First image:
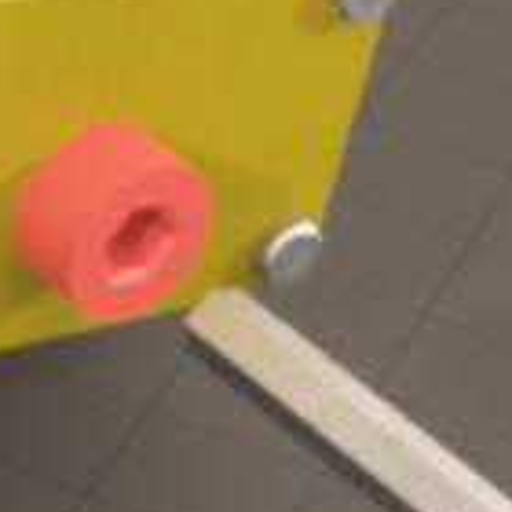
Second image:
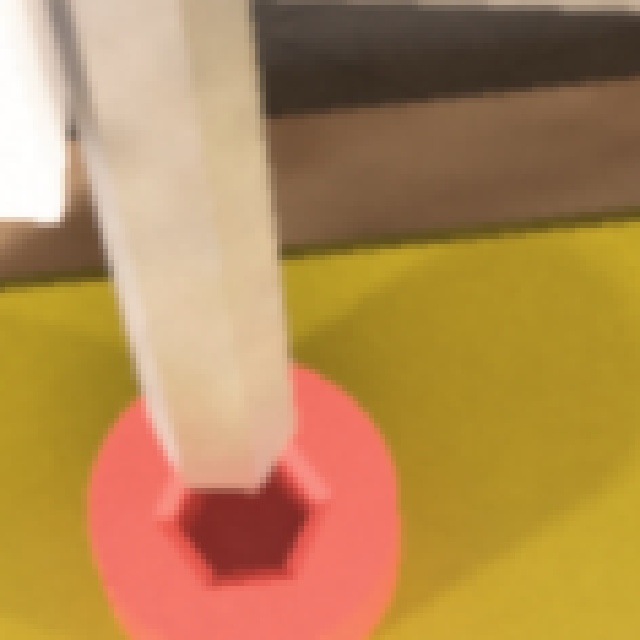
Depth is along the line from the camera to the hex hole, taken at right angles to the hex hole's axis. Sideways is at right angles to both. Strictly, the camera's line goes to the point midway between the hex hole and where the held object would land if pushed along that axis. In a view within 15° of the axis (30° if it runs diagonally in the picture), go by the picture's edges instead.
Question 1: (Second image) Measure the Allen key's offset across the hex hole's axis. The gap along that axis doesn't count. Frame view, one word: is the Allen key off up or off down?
up

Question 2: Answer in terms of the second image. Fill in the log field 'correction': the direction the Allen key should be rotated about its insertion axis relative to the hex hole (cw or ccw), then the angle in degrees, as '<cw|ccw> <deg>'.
ccw 8.7

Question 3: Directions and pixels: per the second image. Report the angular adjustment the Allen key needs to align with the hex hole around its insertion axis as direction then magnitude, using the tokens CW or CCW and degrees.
CCW 8.7

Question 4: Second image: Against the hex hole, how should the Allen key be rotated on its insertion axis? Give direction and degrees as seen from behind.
Anticlockwise 8.7°
